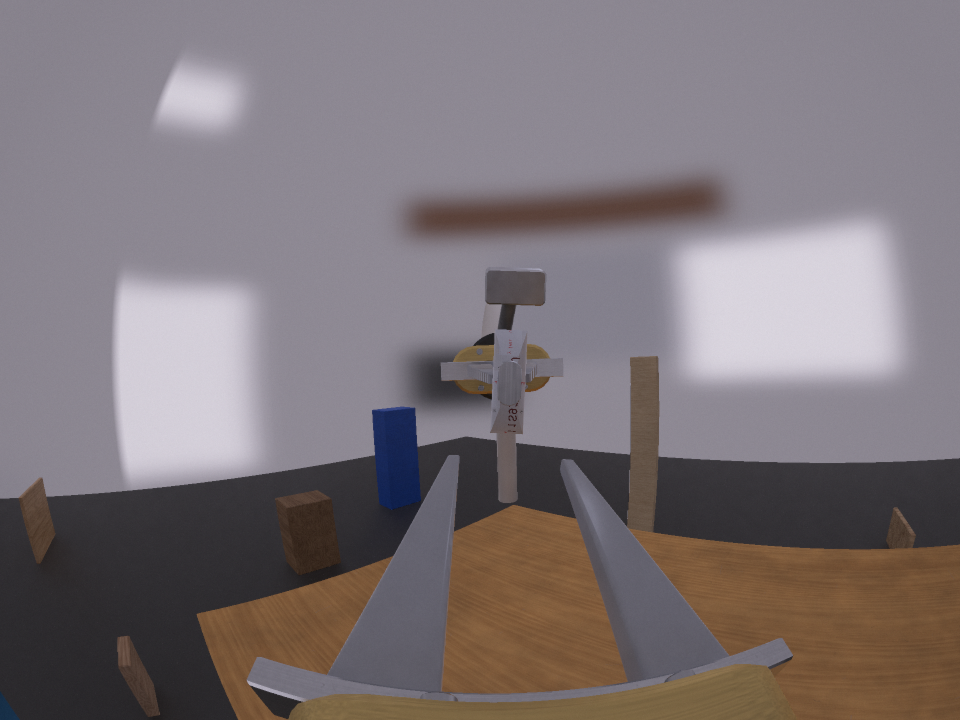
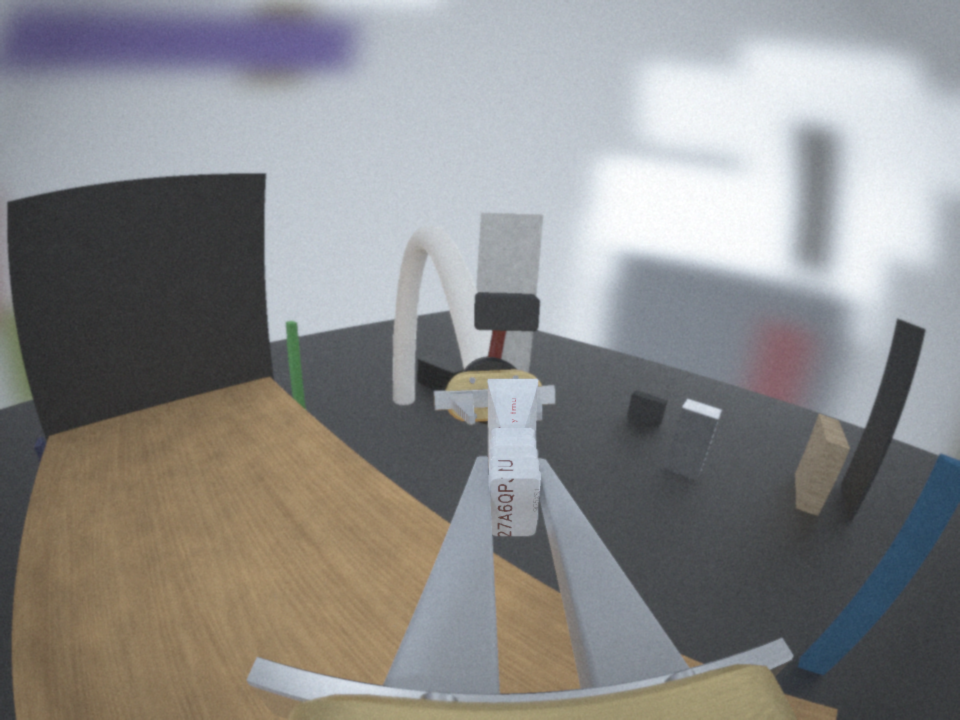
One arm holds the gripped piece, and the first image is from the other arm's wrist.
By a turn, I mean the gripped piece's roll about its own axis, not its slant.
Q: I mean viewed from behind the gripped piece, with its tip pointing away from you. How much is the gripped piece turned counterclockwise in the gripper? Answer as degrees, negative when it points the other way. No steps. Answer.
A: 5
